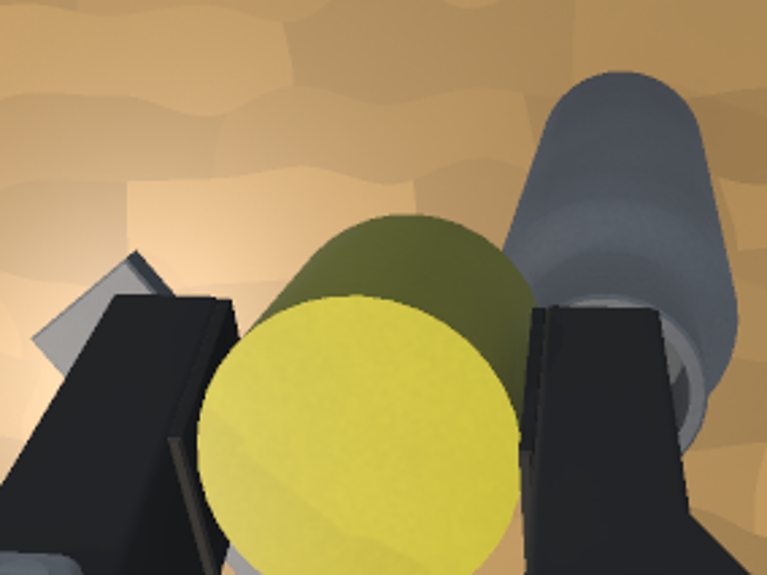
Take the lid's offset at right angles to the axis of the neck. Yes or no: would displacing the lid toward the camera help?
No
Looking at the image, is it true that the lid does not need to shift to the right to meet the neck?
No
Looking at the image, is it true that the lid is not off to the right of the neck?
Yes
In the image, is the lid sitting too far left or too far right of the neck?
Left
